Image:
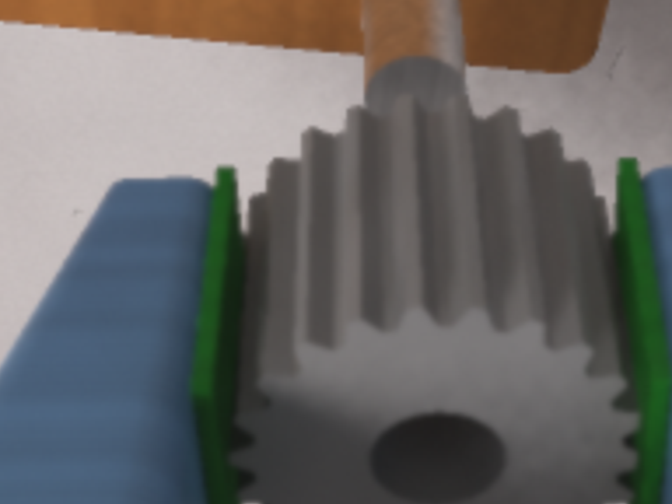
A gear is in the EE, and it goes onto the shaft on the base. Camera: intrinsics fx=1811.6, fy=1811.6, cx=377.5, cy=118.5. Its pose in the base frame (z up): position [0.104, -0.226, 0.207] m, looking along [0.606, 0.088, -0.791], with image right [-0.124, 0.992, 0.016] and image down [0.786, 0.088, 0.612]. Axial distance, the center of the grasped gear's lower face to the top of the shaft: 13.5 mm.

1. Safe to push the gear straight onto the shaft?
Yes. It's lined up and straight, so guide it straight on.

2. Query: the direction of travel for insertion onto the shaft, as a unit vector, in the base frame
[0.00, 0.00, -1.00]

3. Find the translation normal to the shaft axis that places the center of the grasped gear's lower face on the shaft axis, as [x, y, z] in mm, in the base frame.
[0.0, -0.1, 0.0]

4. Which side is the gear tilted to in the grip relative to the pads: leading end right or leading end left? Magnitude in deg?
left, 1°
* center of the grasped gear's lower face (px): [426, 239]
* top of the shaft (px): [416, 97]
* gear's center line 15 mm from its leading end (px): [436, 434]
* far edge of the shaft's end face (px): [418, 138]
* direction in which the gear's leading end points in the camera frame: [-0.01, -0.61, 0.79]
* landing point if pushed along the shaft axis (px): [418, 97]
